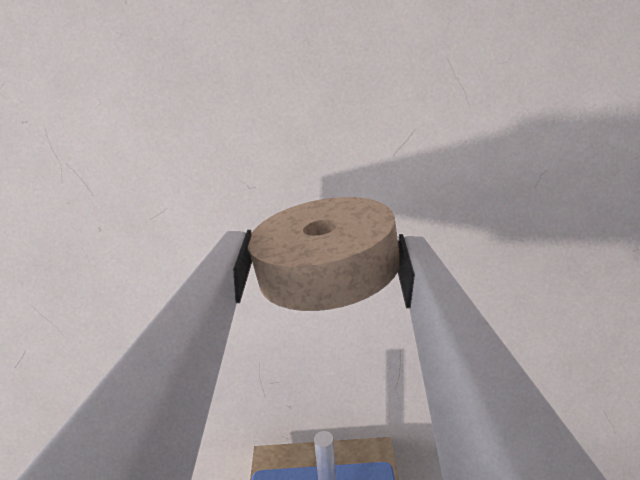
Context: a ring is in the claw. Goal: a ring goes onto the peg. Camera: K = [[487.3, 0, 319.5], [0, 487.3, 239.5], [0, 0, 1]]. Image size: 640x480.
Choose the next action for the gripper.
Tilt the ring's rear end 7° right, pivoting on its leading end. Shift the ring 6.2 mm left and 3.8 mm to the near side. Then push it straight on.
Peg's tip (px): (323, 438)
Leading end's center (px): (328, 269)
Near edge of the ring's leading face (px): (333, 309)
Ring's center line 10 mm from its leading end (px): (322, 239)
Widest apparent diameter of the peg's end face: 19 px
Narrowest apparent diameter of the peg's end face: 16 px
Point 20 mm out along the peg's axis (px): (319, 396)
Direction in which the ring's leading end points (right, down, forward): [0.19, 0.88, 0.44]
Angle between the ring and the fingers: 90°
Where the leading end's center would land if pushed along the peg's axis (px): (340, 428)
